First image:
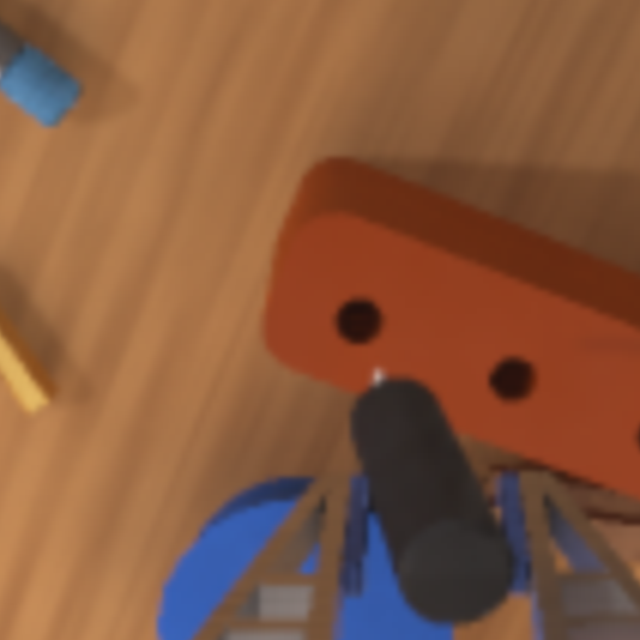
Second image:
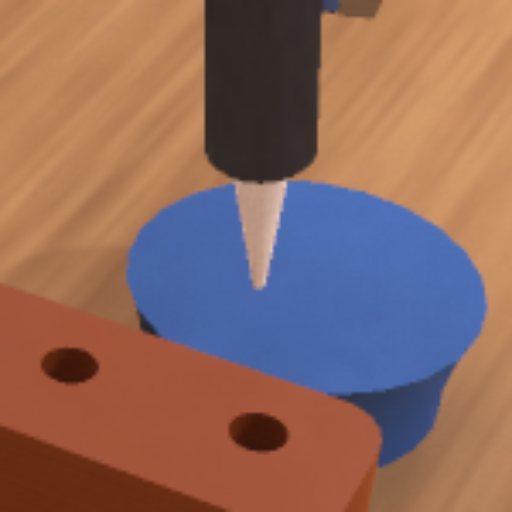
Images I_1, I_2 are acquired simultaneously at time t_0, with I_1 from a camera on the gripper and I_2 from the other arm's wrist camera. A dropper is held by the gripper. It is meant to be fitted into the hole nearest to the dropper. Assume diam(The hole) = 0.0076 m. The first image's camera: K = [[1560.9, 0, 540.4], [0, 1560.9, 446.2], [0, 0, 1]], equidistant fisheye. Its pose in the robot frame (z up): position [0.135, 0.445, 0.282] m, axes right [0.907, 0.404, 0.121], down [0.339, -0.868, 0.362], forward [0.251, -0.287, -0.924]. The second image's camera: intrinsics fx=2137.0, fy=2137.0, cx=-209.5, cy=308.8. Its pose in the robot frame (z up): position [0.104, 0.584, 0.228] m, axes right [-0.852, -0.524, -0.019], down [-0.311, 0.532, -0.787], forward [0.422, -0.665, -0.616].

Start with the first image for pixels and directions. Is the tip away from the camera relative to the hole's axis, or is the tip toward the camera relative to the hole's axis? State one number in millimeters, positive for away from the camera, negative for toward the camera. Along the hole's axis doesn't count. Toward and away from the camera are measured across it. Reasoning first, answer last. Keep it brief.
The first image: tip at x=378, y=375, hole at x=359, y=321
The second image: tip at x=259, y=285, hole at x=258, y=432
Let g be the gap along the axis, d the offset away from the first image's camera, and s the offset to the right in the first image
s ≈ 2.3 mm
In the first image it looks 7.9 mm out along the axis: 0.29 g + 0.96 d - 0.02 s = 7.9
In the second image it looks 17.6 mm out along the axis: 0.76 g + 0.64 d - 0.1 s = 17.6
Solving: g = 22.1 mm, d = 1.6 mm
So: 1.6

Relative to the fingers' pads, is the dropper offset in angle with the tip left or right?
left

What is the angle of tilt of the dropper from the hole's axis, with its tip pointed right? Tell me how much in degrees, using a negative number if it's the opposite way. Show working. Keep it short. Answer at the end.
Tip at x=378, y=375
50 mm back along its center line: x=433, y=514
If it were straight, that would be at x=388, y=516
The difference has a component of 45.3 px right
At about 8.8 px/mm, that's 45.3 / 8.8 = 5.1 mm
Its back end leans asin(5.1 / 50) = 6° that way, so its tip points left
So: -6

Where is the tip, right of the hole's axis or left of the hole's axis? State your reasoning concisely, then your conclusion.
Tip at x=378, y=375, hole at x=359, y=321
Gap along the axis ≈ 22.1 mm
Pushed straight in, it lands at x=374, y=330
Its miss has a component of 15.0 px right
Scale that way ≈ 6.39 px/mm
Offset = 15.0 / 6.39 = 2.3 mm
So: right
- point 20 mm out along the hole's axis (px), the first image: x=360, y=360
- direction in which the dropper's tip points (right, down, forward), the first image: [-0.22, -0.36, 0.91]
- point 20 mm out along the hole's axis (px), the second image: x=277, y=308
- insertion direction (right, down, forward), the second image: [0.02, 0.79, 0.62]
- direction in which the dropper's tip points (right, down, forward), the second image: [0.12, 0.79, 0.60]
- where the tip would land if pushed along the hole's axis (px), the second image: x=239, y=422
